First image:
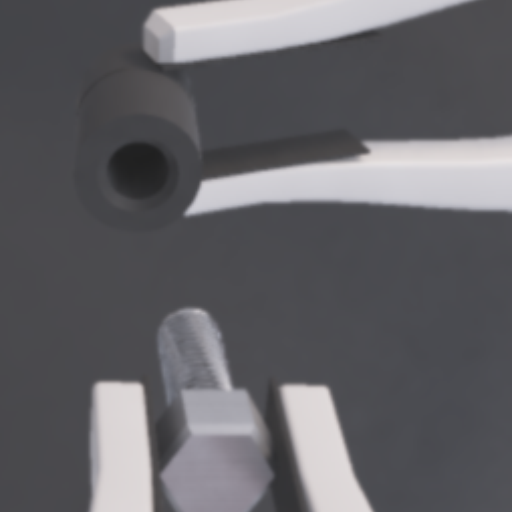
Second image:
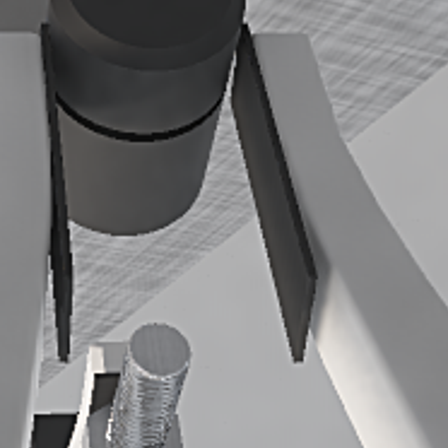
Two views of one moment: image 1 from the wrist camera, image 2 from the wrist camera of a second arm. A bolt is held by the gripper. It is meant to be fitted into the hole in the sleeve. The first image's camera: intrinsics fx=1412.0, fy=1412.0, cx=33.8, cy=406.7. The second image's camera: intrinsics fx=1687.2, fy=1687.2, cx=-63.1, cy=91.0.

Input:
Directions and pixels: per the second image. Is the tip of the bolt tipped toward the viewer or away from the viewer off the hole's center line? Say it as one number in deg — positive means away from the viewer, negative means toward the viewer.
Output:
3
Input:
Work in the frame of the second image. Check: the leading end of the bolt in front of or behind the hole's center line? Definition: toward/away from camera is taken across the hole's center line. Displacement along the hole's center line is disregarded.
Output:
in front
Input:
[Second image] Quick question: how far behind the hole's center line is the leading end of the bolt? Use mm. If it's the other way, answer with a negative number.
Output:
-3.8
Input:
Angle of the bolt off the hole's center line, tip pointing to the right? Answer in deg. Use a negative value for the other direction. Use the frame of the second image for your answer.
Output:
1
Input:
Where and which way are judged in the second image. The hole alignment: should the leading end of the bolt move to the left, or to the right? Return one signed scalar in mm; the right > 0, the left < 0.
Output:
-8.8
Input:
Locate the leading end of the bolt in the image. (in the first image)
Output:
(187, 335)
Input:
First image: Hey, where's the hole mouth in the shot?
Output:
(138, 174)
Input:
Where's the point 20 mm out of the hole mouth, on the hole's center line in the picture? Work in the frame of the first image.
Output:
(141, 237)
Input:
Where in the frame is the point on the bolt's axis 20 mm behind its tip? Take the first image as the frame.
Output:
(205, 418)
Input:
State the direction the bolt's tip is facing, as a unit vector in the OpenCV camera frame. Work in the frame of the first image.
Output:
[-0.01, -0.53, 0.85]
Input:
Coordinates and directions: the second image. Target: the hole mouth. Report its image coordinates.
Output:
(118, 162)
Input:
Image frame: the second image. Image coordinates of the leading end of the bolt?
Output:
(159, 349)
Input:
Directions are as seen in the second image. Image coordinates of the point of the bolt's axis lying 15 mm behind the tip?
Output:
(143, 408)
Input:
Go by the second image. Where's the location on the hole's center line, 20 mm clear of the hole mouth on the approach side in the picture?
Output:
(103, 256)
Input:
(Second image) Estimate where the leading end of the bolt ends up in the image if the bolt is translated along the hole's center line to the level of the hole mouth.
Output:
(193, 208)
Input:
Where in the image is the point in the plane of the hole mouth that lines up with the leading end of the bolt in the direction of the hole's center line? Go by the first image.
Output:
(177, 222)
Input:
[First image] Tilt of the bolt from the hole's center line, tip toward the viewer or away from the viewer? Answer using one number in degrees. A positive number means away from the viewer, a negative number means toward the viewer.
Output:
1
